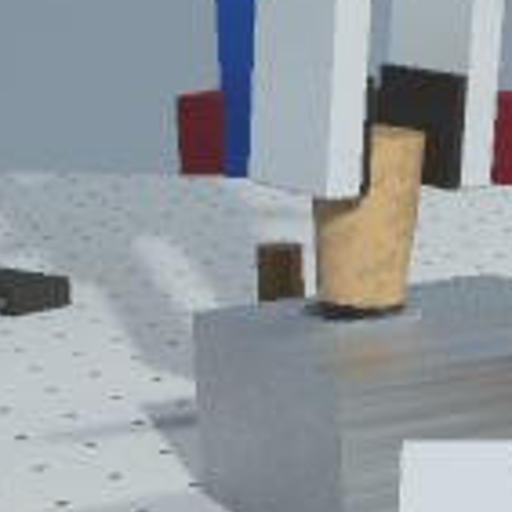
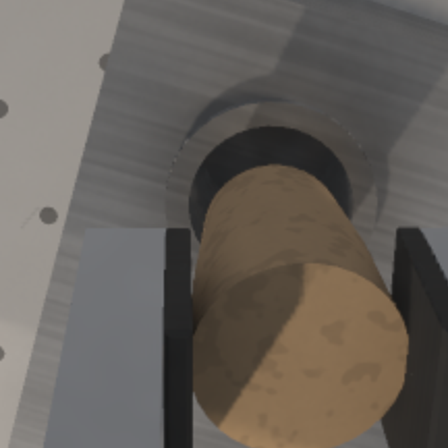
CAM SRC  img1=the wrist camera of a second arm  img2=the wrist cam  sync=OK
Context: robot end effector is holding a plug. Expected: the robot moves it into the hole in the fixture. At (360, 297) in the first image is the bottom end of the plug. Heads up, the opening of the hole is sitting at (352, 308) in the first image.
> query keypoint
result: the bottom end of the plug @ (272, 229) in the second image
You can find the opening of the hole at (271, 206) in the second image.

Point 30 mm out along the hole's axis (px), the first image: (345, 149)
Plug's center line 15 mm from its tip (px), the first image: (364, 218)
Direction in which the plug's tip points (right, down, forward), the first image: [-0.07, 0.96, 0.25]
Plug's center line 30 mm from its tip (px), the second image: (298, 356)
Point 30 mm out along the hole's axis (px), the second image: (277, 303)
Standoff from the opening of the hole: 2.4 mm
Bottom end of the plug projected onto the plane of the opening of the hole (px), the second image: (272, 222)
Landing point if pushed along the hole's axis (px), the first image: (360, 309)

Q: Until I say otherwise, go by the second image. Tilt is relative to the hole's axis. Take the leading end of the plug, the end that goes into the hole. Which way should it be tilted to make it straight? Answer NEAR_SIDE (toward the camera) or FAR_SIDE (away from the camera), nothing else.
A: FAR_SIDE

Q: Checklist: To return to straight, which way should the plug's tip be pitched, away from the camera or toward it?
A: The tip should be pitched 5° away from the camera.

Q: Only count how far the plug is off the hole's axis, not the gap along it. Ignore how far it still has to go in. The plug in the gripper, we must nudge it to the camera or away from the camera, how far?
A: To the camera, 2.1 mm.

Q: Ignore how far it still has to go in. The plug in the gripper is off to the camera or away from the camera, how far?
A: Away from the camera, 2.1 mm.
